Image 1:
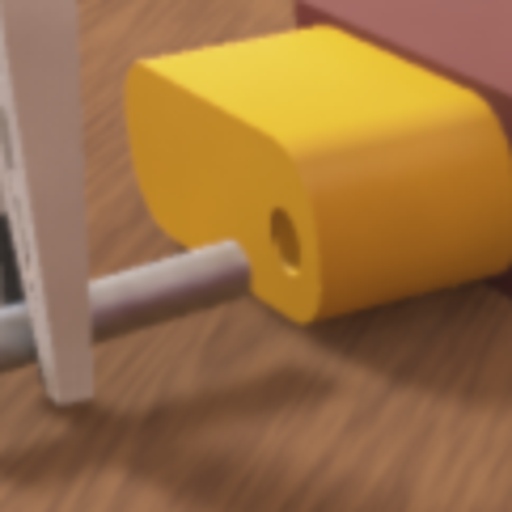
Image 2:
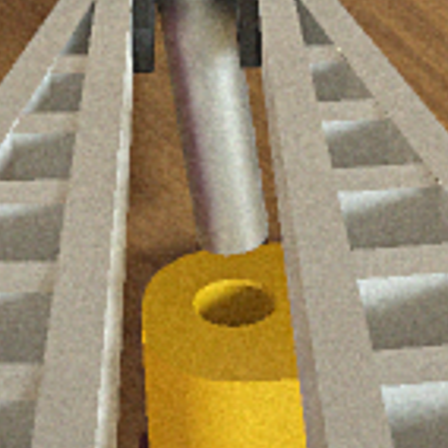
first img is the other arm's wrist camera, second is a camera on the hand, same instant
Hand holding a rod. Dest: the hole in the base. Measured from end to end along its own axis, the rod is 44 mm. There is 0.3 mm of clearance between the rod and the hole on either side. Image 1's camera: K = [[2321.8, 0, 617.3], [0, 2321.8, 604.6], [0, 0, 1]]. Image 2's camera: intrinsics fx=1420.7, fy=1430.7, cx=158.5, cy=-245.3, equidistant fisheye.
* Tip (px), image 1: [237, 269]
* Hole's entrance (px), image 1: [285, 240]
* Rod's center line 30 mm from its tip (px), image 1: [30, 332]
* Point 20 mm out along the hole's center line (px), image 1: [145, 274]
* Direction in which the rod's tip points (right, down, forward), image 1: [0.77, -0.34, 0.53]
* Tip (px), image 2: [233, 235]
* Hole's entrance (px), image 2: [234, 302]
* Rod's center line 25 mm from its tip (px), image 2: [199, 26]
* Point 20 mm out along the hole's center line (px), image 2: [230, 143]
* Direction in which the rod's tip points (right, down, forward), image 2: [0.16, 0.96, 0.22]
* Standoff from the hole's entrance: 7.3 mm
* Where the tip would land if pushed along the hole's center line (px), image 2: [234, 290]
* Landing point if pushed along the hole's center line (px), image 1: [287, 257]
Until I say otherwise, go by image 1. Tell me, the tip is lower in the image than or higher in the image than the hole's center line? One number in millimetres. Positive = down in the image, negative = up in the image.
2.1
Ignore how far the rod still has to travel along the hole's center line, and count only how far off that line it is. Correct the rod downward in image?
No
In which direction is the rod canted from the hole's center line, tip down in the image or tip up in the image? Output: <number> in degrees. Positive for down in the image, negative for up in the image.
-3.0
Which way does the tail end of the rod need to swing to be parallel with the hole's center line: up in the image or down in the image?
Up
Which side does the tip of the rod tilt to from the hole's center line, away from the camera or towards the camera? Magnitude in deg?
Away, 5.7°
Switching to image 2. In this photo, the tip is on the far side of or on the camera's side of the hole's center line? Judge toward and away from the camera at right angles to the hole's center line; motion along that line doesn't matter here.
Far side
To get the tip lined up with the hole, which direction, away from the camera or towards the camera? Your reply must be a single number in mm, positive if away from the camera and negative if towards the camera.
-2.3
